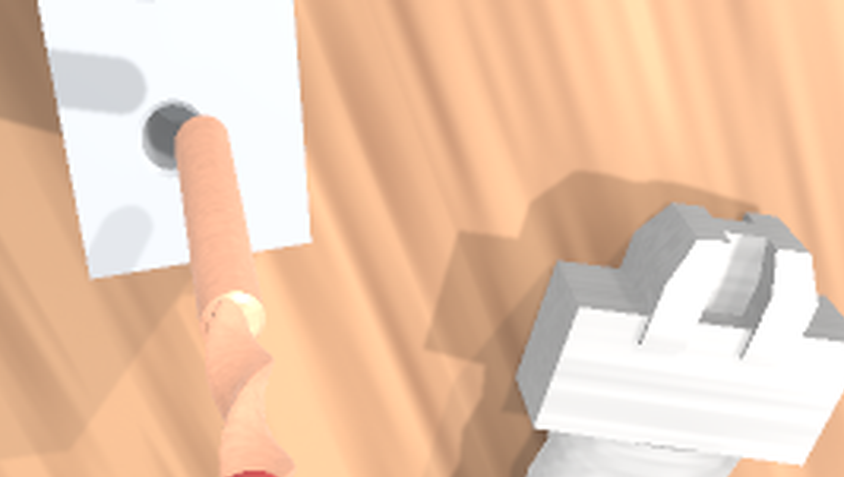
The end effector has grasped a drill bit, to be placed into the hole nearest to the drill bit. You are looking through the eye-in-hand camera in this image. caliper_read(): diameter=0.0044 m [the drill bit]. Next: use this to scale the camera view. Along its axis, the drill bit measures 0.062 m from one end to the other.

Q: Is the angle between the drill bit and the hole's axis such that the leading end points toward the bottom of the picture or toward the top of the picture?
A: up
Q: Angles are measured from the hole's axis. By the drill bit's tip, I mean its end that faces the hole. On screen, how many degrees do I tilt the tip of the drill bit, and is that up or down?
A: 8°, down
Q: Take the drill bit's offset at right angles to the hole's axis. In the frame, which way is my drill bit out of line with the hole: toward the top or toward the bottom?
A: top
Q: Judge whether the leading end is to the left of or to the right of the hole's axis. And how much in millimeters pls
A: 2.8 mm right
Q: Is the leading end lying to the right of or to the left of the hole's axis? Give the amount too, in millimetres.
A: 2.8 mm right
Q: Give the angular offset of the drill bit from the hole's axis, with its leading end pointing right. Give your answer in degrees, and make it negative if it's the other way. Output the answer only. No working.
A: -7
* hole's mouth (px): (171, 139)
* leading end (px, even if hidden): (201, 140)
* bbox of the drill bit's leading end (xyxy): [179, 118, 223, 162]
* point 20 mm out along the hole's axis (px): (156, 217)
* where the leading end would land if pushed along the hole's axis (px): (205, 111)
